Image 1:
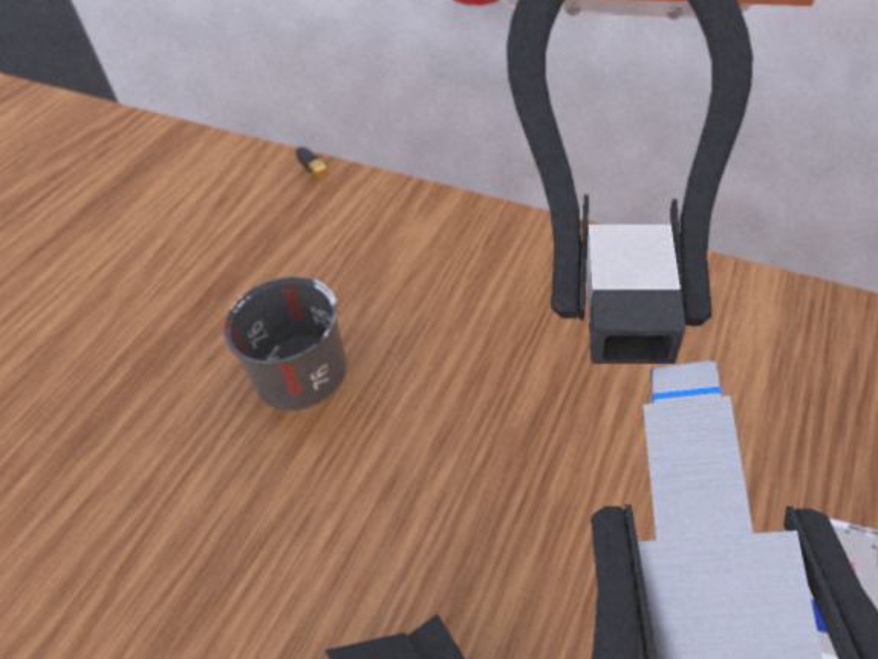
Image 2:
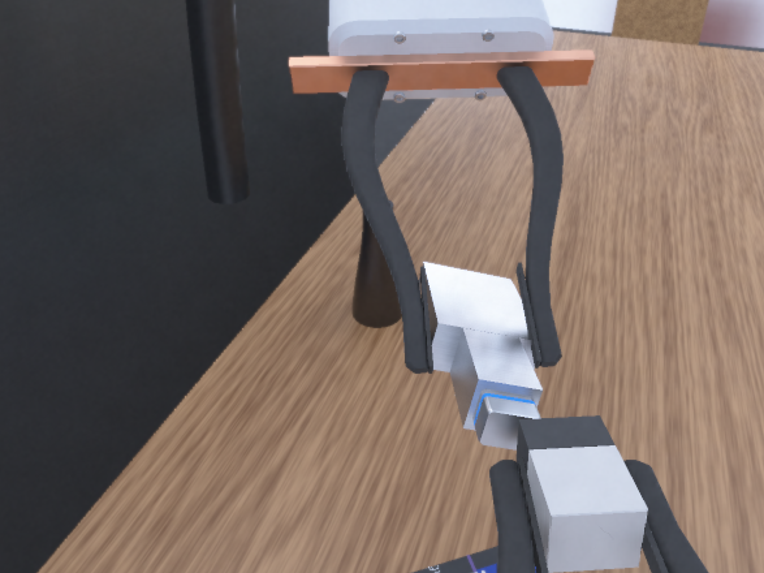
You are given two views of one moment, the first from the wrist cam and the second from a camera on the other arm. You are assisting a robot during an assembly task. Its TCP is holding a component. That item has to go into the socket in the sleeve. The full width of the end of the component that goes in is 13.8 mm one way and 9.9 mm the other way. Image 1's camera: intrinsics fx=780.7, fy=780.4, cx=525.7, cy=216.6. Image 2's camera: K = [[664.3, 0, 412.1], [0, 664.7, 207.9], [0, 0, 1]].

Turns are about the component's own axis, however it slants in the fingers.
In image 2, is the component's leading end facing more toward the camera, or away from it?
toward
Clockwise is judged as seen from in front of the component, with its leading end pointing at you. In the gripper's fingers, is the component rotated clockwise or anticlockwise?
clockwise
